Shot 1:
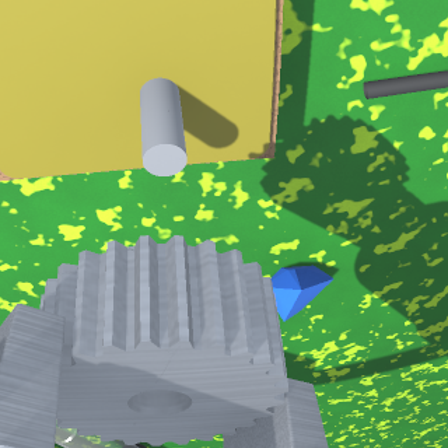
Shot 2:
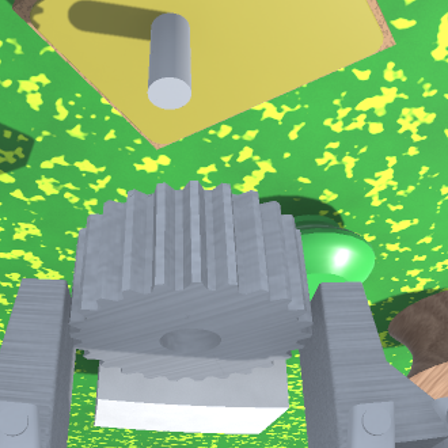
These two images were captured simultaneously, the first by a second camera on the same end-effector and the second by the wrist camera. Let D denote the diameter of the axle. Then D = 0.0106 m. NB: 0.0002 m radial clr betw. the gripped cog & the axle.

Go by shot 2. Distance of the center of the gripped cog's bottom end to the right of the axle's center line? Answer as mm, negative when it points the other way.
4
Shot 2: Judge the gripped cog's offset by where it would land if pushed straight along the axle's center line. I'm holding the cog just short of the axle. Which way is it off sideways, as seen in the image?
Right.
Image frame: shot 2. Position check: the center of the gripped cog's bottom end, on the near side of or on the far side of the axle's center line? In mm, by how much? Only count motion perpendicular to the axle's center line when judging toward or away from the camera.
1 mm to the far side
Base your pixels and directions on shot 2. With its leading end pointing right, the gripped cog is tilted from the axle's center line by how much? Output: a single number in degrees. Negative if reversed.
-0.7
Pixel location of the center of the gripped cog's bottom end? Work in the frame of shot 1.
(158, 309)
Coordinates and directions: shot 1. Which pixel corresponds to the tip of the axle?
(164, 160)
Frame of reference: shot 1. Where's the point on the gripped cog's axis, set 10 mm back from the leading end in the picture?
(159, 356)
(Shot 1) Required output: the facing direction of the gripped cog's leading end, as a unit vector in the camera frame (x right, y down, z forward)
[0.03, -0.75, 0.66]
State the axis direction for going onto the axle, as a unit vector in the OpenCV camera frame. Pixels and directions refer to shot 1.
[0.02, -0.75, 0.67]
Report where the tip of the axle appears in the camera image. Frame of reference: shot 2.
(169, 93)
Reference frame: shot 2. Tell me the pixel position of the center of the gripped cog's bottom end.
(189, 251)
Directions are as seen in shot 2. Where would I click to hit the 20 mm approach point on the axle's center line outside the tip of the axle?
(168, 156)
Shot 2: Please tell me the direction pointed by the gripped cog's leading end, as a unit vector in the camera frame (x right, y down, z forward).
[0.03, -0.75, 0.66]
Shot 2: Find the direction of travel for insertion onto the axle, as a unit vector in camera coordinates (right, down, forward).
[0.04, -0.75, 0.66]
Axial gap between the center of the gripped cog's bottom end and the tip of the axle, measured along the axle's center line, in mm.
43 mm
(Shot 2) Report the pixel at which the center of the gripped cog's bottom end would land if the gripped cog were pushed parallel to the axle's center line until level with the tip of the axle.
(187, 97)
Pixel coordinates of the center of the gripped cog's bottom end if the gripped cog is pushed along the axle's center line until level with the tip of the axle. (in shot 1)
(150, 151)
